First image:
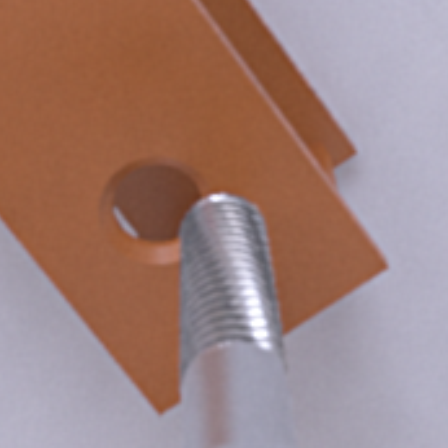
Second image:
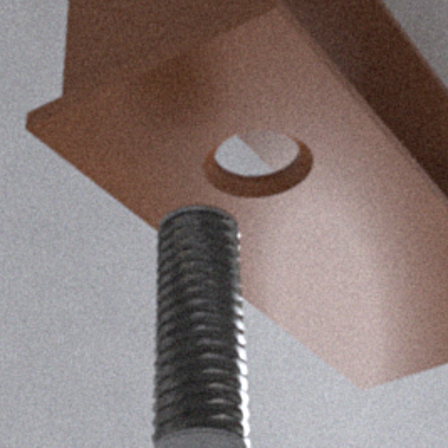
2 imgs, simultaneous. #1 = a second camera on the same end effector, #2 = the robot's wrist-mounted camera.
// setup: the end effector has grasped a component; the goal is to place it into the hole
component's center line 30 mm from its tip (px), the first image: (236, 410)
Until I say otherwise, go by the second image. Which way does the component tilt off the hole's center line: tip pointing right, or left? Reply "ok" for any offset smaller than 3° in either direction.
ok
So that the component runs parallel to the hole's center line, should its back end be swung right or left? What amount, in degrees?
right, 2°
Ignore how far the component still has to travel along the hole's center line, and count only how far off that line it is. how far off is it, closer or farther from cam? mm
farther, 1 mm
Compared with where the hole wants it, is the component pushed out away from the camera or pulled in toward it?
Pushed out
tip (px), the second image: (198, 226)
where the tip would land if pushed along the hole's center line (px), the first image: (222, 199)
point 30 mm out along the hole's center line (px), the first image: (141, 364)
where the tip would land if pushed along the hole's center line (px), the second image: (195, 173)
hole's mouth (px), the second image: (258, 165)
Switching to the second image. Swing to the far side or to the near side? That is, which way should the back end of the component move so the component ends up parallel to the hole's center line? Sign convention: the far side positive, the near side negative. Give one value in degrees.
1
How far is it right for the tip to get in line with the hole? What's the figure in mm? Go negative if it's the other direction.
8
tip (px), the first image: (223, 232)
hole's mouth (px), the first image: (157, 211)
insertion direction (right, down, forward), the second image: [-0.06, -0.72, 0.69]
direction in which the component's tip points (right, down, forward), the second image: [-0.03, -0.71, 0.71]
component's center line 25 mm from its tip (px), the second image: (200, 430)
